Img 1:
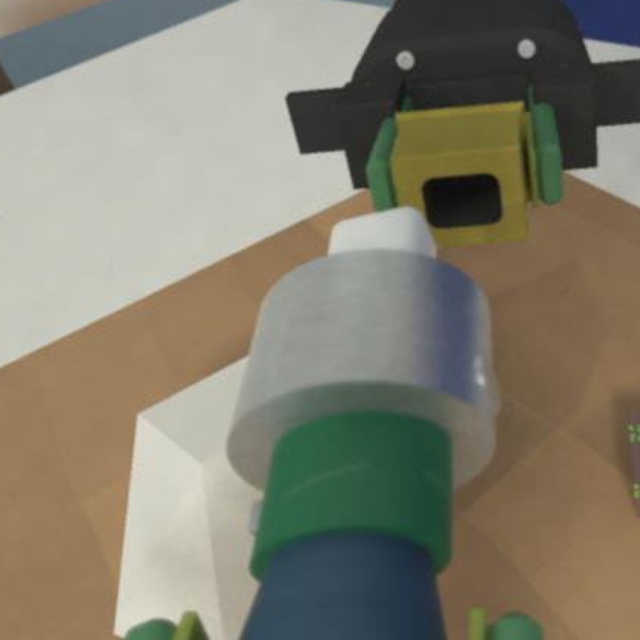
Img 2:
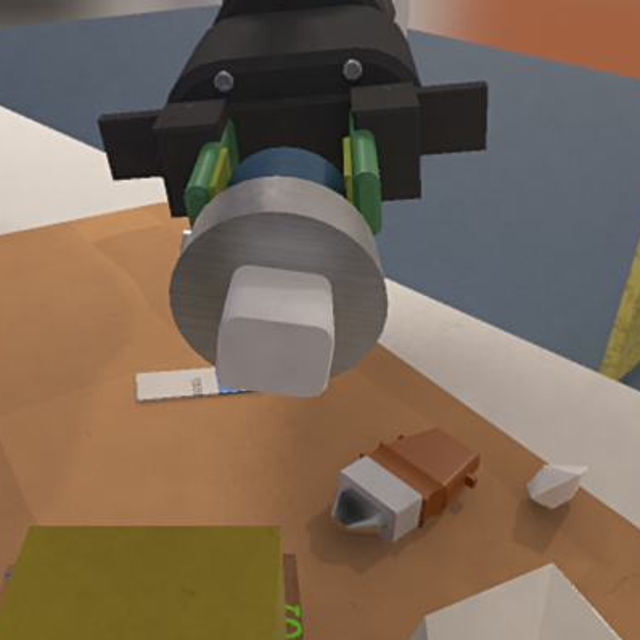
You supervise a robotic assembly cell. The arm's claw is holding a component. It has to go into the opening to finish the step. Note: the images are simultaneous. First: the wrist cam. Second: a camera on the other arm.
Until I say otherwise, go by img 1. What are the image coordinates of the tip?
(385, 237)
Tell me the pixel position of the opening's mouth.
(462, 201)
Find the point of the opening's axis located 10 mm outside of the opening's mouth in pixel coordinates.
(460, 224)
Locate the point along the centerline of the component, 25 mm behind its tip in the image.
(373, 348)
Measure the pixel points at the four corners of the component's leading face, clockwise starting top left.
(330, 223), (416, 203), (437, 251), (355, 269)
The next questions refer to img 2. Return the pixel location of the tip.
(274, 358)
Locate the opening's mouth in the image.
(168, 586)
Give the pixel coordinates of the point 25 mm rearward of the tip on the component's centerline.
(280, 292)
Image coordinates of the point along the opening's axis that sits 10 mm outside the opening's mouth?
(181, 518)
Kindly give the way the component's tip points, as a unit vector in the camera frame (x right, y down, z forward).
[0.02, 0.44, -0.90]
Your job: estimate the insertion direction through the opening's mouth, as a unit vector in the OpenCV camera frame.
[0.00, 0.61, -0.79]
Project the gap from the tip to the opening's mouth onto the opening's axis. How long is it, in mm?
30 mm
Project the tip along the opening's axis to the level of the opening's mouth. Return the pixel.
(260, 532)
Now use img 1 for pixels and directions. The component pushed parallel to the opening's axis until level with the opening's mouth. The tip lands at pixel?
(403, 165)
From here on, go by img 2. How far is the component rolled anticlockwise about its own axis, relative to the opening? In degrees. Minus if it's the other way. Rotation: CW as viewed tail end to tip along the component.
9
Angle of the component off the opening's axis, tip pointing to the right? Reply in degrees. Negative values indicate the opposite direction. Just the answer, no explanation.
-1
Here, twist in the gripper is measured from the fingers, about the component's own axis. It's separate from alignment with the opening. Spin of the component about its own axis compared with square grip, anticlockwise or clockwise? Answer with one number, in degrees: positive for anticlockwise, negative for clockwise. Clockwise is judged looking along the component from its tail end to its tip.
13
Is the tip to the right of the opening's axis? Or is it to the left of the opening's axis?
Right
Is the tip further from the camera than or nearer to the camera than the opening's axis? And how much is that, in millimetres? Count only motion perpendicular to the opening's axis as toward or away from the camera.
Nearer, 11 mm
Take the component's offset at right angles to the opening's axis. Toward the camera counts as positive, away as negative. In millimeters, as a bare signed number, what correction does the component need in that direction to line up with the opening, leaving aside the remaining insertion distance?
-11
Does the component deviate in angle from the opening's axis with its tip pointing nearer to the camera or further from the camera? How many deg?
Nearer, 12°
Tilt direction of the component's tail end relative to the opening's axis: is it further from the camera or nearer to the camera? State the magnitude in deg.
Further, 12°
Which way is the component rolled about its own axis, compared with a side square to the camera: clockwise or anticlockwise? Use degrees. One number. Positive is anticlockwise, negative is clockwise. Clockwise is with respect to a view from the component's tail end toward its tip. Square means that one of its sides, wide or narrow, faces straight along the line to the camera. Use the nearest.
2
